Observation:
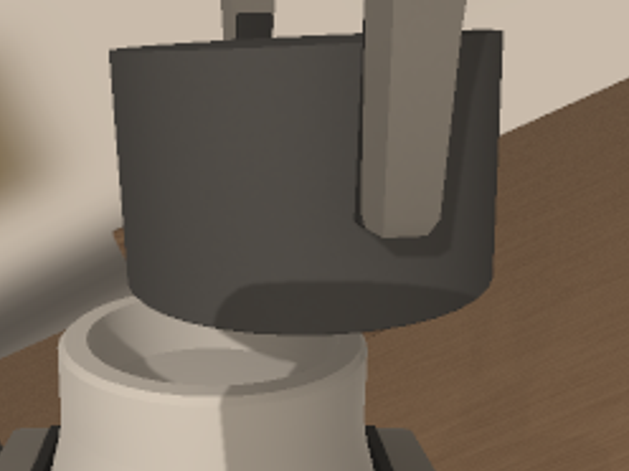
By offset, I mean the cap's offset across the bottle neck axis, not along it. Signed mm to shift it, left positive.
12.6 mm
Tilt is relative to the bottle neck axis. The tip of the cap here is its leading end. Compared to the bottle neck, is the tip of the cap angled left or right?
Right.
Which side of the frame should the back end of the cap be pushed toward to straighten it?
Right
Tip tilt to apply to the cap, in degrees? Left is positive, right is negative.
+3°
